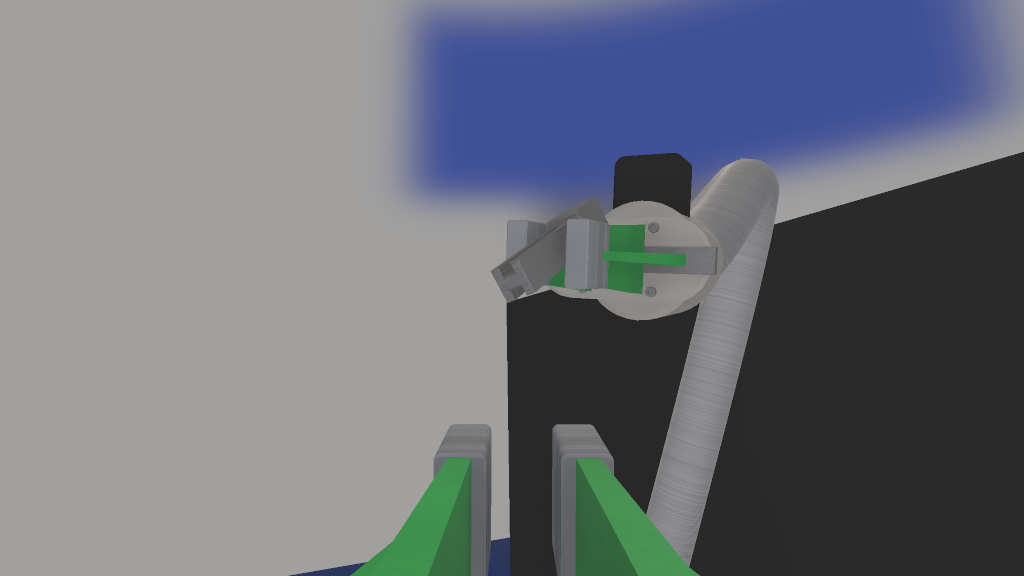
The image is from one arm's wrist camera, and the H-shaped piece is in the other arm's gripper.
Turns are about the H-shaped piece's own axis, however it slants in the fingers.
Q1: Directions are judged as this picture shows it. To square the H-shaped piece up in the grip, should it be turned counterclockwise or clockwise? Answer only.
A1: Clockwise

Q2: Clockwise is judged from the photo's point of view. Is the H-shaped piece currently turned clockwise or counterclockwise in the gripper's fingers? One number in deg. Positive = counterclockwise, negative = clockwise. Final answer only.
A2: 22

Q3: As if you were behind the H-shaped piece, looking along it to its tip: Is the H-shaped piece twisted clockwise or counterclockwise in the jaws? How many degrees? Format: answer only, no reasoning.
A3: Clockwise, 22°

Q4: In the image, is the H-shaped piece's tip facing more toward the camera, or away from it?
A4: Toward
